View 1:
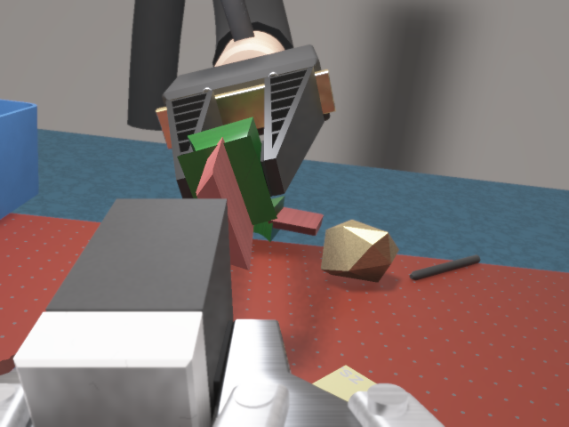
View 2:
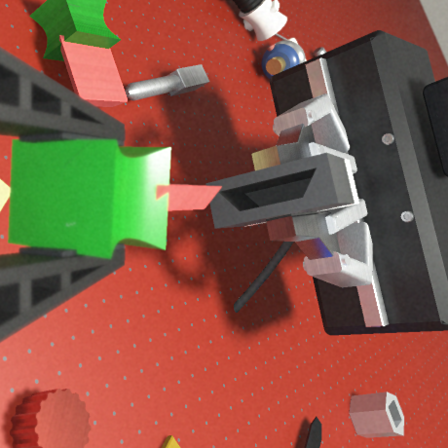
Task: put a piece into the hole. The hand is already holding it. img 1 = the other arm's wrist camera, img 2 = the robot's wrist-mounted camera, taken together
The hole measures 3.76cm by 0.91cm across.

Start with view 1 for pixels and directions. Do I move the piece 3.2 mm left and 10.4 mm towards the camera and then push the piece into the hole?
No. Swing the piece's back end 2.0° towards the camera, pivoting on its leading end. Roll it 16.2° counterclockwise, as seen from its back end. Then make that move, and guide it straight in.
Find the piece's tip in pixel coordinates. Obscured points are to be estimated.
(220, 227)
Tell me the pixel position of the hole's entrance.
(183, 314)
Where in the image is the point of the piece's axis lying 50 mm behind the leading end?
(233, 165)
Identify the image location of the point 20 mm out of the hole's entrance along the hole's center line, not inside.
(199, 256)
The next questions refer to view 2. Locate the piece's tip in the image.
(172, 195)
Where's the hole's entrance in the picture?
(267, 192)
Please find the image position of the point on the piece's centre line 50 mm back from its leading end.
(58, 195)
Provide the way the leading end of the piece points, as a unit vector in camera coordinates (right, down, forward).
[0.57, 0.00, 0.82]
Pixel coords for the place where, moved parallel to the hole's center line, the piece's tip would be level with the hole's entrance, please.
(239, 197)
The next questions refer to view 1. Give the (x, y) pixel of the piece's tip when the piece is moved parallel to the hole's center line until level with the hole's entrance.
(190, 360)
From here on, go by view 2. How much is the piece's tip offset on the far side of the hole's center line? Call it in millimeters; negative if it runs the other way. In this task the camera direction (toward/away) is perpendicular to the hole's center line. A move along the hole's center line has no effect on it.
10.6
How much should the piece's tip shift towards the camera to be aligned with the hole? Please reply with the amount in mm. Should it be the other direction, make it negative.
10.6
